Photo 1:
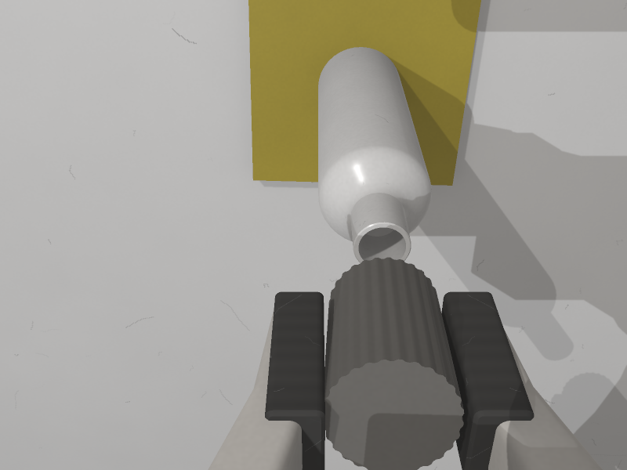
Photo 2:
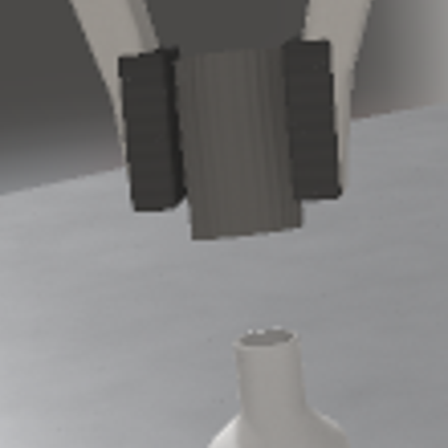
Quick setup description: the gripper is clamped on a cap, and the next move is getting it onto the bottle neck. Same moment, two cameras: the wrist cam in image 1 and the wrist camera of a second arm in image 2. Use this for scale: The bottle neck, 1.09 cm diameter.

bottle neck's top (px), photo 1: (382, 247)
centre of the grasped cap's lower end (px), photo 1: (383, 306)
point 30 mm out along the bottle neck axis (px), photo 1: (398, 359)
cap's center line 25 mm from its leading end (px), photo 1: (391, 402)
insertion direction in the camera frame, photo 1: [0.00, -0.54, 0.84]
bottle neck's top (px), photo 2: (266, 338)
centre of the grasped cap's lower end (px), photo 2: (248, 232)
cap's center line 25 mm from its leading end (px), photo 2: (231, 75)
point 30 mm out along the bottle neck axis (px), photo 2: (249, 155)
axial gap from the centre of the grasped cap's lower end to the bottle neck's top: 18 mm
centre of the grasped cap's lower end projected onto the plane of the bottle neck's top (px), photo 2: (258, 338)
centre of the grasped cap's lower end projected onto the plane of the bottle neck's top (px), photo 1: (375, 246)

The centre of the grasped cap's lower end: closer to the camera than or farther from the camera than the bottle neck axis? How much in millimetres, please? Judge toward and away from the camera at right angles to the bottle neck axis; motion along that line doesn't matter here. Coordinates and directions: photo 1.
0 mm

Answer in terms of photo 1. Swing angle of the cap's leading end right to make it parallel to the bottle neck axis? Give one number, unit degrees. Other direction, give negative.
-1.3

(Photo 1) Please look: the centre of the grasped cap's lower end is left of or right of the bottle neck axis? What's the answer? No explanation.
left

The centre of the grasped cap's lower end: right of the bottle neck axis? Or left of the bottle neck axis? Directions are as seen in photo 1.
left

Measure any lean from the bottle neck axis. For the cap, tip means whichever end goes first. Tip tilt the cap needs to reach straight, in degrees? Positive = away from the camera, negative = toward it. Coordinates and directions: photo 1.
-9.1°

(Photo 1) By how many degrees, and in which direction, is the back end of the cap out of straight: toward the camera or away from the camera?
9.1°, toward the camera
